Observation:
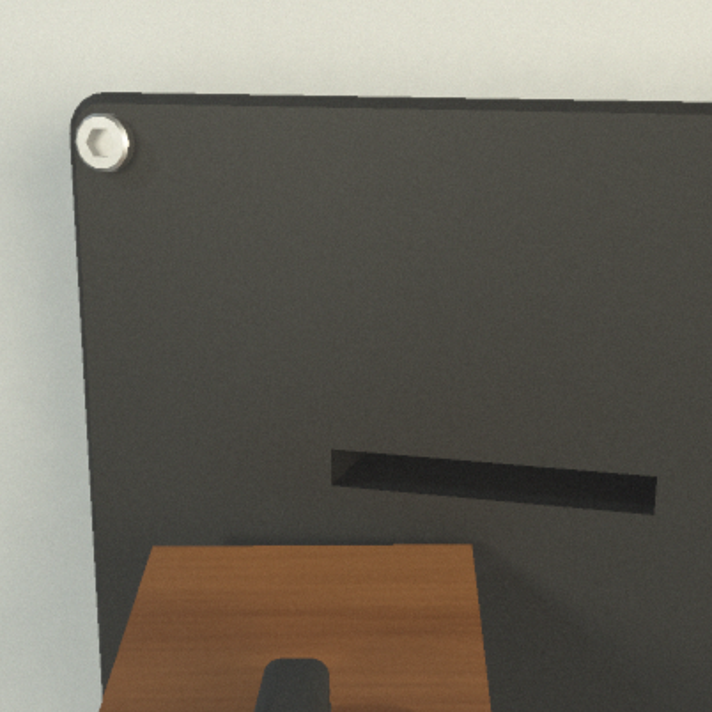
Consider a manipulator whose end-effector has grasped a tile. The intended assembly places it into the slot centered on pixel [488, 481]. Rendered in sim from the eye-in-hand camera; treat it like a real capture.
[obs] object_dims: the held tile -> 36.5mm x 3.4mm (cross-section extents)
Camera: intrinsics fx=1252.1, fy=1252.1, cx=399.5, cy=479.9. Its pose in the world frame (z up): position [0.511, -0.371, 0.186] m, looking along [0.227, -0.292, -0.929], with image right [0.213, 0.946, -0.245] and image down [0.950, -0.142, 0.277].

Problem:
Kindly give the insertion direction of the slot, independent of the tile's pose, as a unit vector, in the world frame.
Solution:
[0.00, 0.00, -1.00]

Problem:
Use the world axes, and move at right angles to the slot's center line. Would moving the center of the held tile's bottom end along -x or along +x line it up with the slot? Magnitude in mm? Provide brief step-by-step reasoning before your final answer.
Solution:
Move right ≈ 19.1 mm, along [0.22, 0.98, 0.00]
Move toward the bottom of the picture ≈ -8.6 mm, along [0.98, -0.22, 0.00]
x: 19.1 × 0.22 + -8.6 × 0.98 = -4.2 mm
Final answer: -x, 4.2 mm

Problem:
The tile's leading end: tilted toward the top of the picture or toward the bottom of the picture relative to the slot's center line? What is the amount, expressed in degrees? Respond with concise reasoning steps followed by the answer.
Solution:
Leading end at (312, 557)
10 mm back along its center line: (307, 605)
If it were straight, that would be at (284, 588)
The difference has a component of 16.5 px toward the bottom of the picture
At about 8.65 px/mm, that's 16.5 / 8.65 = 1.9 mm
Its rear end leans asin(1.9 / 10) = 11° that way, so its leading end points toward the top of the picture
Final answer: up, 11°

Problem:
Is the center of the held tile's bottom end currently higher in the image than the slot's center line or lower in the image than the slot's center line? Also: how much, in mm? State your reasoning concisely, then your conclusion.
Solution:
Leading end at (312, 557), slot at (488, 481)
Gap along the axis ≈ 6.5 mm
Pushed straight in, it lands at (329, 539)
Its miss has a component of 70.3 px toward the bottom of the picture
Scale that way ≈ 8.13 px/mm
Offset = 70.3 / 8.13 = 8.6 mm
Final answer: lower, 8.6 mm

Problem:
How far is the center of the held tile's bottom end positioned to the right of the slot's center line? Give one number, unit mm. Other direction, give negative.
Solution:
-19.1

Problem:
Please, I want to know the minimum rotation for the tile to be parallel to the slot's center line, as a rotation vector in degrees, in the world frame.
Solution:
[12, -14, 0]
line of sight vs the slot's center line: 19°
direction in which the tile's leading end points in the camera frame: [-0.01, -0.46, 0.89]
